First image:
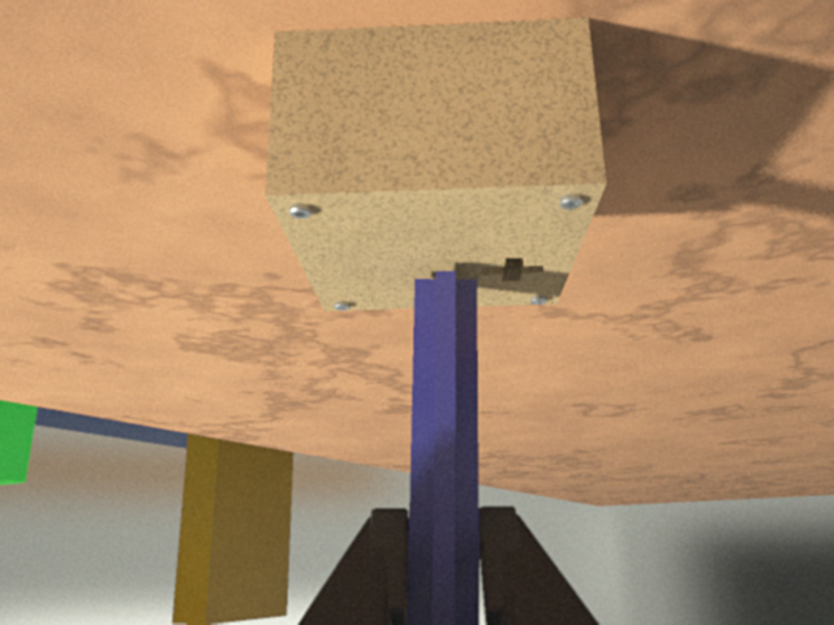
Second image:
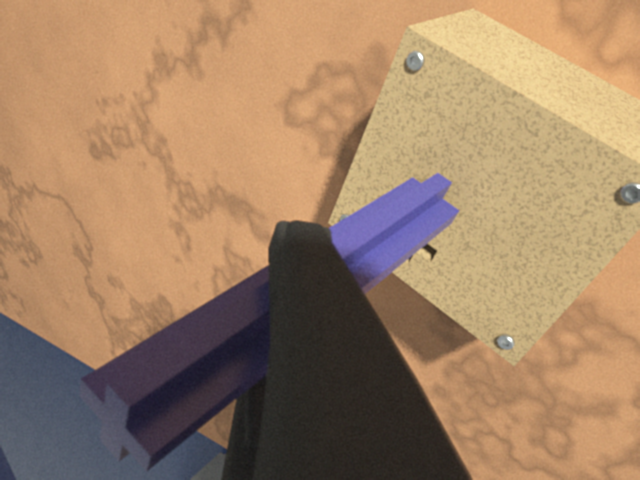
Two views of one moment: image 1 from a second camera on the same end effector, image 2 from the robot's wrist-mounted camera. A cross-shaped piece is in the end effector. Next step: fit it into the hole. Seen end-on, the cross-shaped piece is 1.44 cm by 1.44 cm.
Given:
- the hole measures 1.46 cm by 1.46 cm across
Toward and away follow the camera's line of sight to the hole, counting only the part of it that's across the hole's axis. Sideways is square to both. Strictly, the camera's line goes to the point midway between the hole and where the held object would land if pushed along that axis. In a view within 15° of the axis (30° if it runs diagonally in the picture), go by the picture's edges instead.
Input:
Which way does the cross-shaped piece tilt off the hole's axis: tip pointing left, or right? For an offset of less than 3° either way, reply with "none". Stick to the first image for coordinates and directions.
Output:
none
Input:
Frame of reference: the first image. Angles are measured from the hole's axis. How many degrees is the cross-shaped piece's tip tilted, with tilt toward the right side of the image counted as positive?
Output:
2°
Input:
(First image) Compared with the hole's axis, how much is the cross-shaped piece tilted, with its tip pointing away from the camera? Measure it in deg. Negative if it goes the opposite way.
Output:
0
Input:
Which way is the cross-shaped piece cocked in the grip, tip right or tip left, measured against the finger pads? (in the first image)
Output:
Right
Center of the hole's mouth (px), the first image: [513, 270]
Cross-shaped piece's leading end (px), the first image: [445, 282]
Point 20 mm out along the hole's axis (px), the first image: [518, 353]
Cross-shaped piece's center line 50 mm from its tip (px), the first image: [444, 504]
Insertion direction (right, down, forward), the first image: [-0.02, -0.95, 0.32]
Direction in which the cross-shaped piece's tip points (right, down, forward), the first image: [0.02, -0.95, 0.32]
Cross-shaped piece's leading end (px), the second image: [431, 200]
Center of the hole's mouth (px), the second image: [412, 240]
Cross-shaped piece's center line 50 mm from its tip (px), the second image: [308, 287]
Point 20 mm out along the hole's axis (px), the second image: [372, 273]
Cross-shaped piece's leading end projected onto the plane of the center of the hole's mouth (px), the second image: [436, 196]
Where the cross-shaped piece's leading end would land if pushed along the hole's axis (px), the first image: [445, 272]
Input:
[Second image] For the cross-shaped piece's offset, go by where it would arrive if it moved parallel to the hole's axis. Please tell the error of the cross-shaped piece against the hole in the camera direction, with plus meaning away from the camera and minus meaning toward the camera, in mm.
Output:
-14.9 mm
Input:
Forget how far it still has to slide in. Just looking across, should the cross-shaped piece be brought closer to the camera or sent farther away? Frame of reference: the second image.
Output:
farther away
